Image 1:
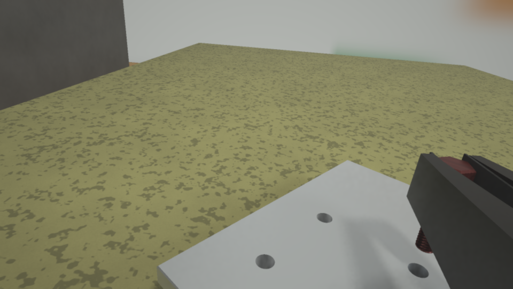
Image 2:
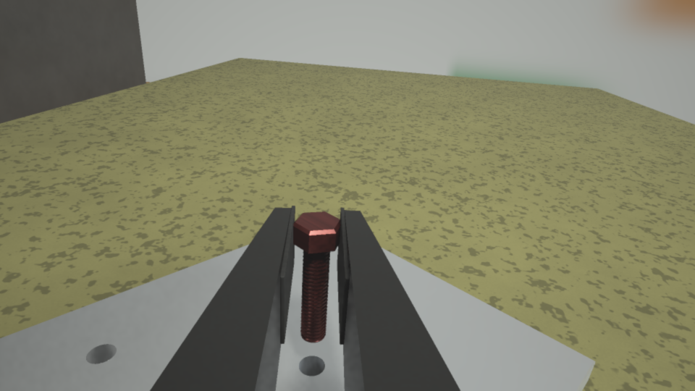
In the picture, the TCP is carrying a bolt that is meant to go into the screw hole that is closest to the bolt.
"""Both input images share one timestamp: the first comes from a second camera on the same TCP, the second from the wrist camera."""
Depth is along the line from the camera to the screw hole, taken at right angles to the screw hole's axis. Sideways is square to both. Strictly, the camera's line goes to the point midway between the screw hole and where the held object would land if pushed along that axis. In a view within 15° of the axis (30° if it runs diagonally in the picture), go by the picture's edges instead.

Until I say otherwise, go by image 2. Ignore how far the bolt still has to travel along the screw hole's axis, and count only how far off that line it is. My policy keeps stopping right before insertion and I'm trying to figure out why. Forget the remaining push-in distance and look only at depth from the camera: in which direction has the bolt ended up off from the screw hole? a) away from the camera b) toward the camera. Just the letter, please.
a
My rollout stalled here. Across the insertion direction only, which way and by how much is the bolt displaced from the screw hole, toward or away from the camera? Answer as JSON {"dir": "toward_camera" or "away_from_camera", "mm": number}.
{"dir": "away_from_camera", "mm": 1}
